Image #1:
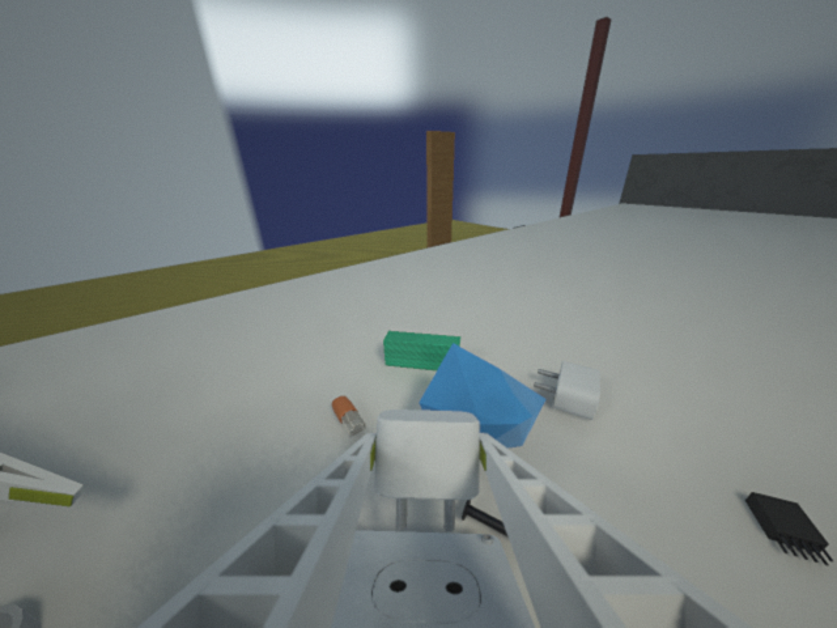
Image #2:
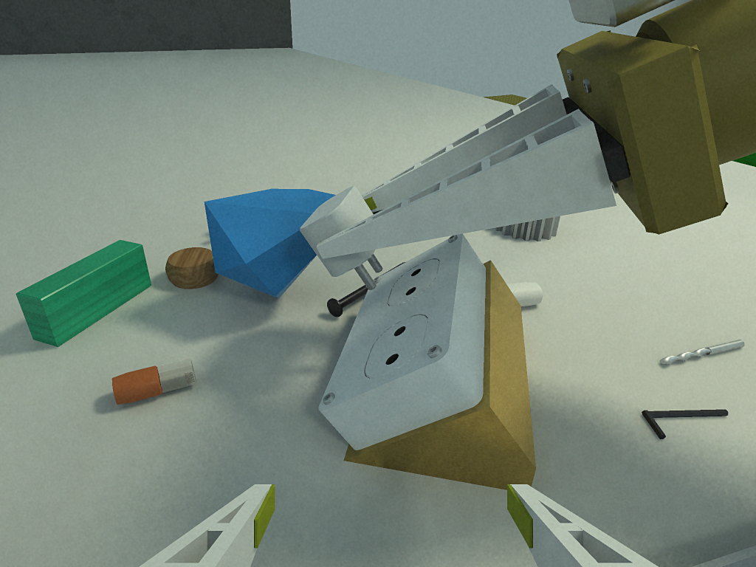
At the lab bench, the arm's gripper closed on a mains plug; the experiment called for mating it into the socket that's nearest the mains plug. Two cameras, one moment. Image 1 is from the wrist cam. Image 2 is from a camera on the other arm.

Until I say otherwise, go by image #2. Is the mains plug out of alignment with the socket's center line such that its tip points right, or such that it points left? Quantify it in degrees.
3.2° left
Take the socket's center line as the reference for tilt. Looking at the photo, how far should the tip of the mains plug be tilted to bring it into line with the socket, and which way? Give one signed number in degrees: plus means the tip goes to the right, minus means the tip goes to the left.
3.2°
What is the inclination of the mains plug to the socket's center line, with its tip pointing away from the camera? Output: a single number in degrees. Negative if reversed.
0.0
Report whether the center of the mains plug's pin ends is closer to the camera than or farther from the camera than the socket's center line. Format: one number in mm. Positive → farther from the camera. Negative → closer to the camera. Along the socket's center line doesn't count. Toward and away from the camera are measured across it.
6
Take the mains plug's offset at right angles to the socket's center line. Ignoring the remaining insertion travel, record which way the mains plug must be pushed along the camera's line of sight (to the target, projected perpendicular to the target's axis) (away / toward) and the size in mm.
Toward, 6 mm
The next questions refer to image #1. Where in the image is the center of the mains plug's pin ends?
(425, 528)
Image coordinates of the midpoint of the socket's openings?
(426, 586)
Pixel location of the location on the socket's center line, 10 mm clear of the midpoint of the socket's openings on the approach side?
(426, 553)
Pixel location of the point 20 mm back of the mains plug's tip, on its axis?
(426, 474)
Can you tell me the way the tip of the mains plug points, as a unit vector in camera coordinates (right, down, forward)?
[-0.03, 0.99, -0.13]
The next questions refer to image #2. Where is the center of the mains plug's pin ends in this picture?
(376, 279)
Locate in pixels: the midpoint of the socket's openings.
(413, 281)
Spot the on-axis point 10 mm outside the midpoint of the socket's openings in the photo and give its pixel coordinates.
(402, 265)
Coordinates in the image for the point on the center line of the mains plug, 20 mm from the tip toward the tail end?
(354, 246)
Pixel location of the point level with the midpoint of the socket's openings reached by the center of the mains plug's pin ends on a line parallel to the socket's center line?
(388, 295)
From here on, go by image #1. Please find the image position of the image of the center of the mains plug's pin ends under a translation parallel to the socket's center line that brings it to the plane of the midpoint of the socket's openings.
(425, 558)
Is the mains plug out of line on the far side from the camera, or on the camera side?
On the far side from the camera, 15 mm.
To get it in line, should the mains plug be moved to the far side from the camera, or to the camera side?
To the camera side, 15 mm.
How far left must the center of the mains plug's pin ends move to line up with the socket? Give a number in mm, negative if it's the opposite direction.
0
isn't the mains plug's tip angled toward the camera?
no
